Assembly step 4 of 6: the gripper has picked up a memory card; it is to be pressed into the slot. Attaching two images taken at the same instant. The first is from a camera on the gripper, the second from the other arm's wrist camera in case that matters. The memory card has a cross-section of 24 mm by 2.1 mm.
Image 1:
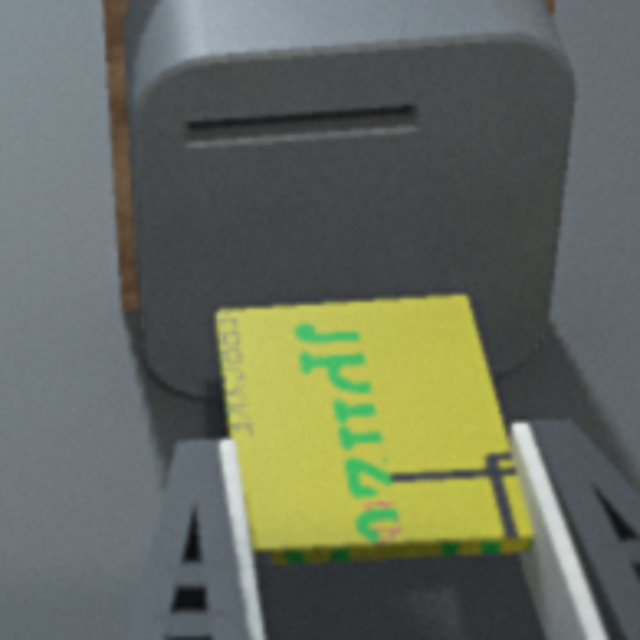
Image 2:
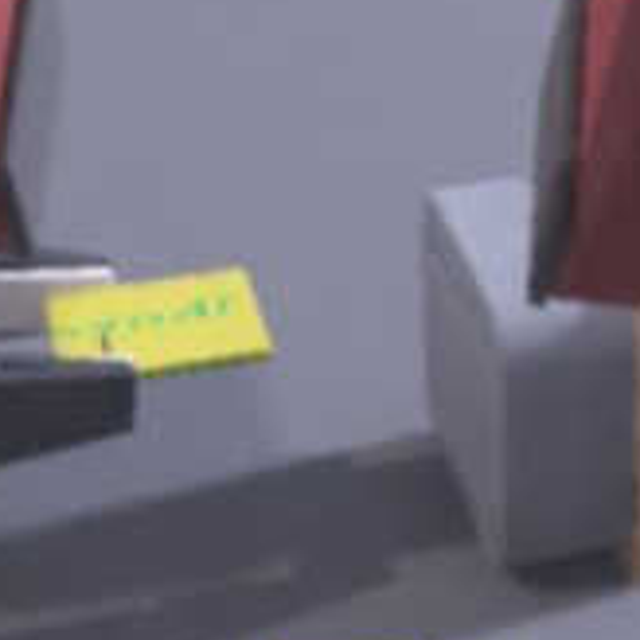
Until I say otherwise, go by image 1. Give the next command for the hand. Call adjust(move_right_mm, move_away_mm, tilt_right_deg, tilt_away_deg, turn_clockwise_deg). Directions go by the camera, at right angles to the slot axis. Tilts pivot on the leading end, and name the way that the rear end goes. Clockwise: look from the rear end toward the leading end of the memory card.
adjust(-0.1, 0.0, 0, 0, 0)

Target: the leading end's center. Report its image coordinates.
[339, 310]

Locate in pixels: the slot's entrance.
[301, 126]

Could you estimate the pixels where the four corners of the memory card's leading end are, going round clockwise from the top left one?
[215, 309], [466, 293], [464, 310], [216, 326]

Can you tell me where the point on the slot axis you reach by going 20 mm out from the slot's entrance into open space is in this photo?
[324, 239]

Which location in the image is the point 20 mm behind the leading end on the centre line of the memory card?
[369, 453]

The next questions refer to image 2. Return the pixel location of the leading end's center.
[256, 312]

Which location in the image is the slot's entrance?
[449, 281]

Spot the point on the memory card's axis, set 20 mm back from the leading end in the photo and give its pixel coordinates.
[130, 332]

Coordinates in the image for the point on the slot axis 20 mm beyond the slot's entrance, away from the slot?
[326, 301]

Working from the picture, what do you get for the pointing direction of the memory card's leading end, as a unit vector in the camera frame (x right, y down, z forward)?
[0.97, -0.15, 0.17]

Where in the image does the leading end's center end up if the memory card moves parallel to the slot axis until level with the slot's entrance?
[449, 281]

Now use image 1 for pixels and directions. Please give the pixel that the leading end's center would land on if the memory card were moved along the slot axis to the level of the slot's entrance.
[302, 126]

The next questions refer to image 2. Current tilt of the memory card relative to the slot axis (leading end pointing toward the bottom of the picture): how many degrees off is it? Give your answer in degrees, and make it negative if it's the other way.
0
